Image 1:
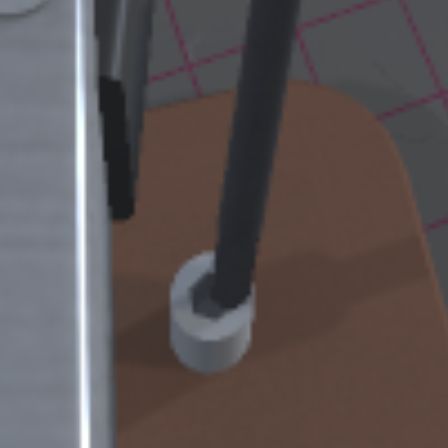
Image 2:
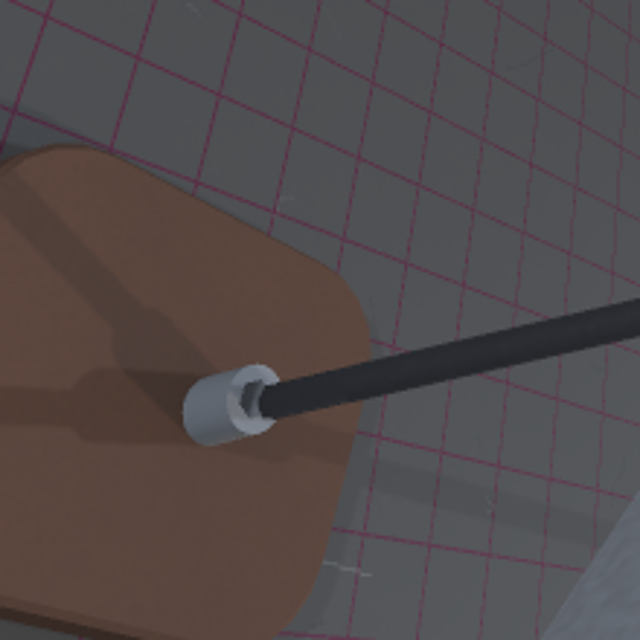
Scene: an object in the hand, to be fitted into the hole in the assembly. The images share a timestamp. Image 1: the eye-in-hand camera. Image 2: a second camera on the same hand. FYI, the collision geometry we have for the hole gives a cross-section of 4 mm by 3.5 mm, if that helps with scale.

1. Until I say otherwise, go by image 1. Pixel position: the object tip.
(229, 289)

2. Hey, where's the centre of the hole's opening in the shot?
(211, 295)

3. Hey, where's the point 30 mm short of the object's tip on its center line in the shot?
(263, 79)

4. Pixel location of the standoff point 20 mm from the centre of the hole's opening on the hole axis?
(216, 164)

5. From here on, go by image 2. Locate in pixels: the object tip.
(268, 402)

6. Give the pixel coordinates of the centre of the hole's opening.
(255, 398)

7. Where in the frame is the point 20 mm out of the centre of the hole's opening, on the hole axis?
(423, 354)

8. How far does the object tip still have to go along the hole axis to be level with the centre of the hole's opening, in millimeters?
0 mm

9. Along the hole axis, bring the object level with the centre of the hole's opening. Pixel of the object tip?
(266, 403)

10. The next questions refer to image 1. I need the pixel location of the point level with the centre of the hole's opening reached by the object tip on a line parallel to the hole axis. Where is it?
(229, 291)

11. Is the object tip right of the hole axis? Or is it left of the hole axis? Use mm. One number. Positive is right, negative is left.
1

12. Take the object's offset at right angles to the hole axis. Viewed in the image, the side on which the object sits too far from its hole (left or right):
Right

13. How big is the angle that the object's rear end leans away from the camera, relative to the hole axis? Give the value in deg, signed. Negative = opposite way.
1

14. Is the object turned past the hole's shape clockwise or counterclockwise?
clockwise

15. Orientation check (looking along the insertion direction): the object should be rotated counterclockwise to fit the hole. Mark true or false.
True

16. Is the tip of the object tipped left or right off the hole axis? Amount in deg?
Left, 4°

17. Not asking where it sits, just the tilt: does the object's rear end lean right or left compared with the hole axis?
Right

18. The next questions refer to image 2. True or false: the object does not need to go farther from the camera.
True

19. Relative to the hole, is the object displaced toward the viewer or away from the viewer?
Away from the viewer
